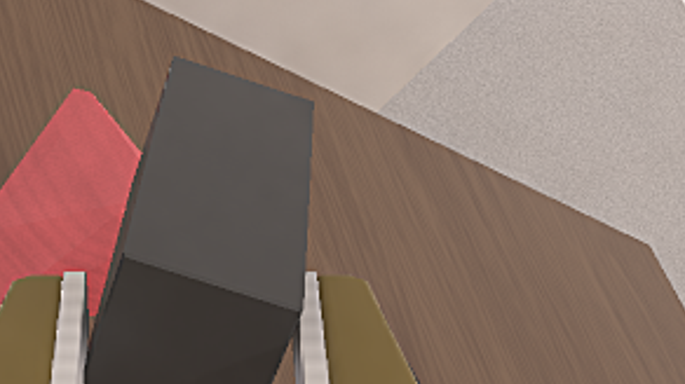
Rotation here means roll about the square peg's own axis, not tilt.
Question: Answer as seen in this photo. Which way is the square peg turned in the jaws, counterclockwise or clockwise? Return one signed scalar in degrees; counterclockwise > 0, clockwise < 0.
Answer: -17
